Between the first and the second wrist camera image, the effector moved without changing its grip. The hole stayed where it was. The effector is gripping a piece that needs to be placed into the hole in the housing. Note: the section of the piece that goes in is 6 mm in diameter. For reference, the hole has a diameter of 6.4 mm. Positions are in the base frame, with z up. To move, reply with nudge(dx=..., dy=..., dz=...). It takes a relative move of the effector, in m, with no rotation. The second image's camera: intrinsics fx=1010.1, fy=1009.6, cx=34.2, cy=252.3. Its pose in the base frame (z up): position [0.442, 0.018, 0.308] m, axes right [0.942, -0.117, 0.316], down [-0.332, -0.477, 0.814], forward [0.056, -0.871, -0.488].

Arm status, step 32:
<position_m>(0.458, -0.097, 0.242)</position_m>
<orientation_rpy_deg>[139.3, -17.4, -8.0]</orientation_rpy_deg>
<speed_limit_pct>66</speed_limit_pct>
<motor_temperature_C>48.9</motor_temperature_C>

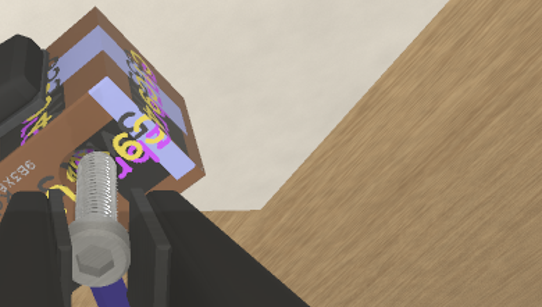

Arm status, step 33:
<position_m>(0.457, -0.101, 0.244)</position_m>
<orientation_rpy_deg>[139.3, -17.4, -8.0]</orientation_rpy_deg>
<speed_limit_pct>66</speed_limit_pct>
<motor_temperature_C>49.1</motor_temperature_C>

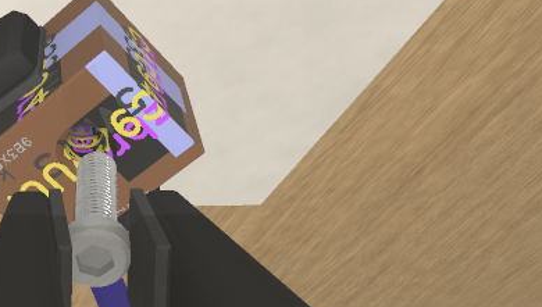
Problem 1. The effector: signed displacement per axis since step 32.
(-0.001, -0.004, 0.002)

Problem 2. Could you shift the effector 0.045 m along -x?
nudge(dx=-0.045, dy=0.000, dz=0.000)

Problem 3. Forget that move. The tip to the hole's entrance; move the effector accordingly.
nudge(dx=-0.001, dy=0.002, dz=-0.002)
